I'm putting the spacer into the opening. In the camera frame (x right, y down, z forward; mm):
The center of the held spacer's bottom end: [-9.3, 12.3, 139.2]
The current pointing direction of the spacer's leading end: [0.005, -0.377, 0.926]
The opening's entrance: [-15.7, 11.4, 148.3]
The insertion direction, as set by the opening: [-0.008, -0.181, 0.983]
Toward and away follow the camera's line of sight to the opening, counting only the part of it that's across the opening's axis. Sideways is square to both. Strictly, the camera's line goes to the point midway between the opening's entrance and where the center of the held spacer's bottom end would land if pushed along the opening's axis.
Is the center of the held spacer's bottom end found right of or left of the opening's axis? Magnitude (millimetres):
Right, 5.8 mm
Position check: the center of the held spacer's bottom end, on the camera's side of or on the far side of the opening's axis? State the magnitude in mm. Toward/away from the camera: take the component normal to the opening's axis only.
Camera's side, 2.5 mm
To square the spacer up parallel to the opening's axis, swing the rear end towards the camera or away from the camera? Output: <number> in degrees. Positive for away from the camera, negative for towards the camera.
-11
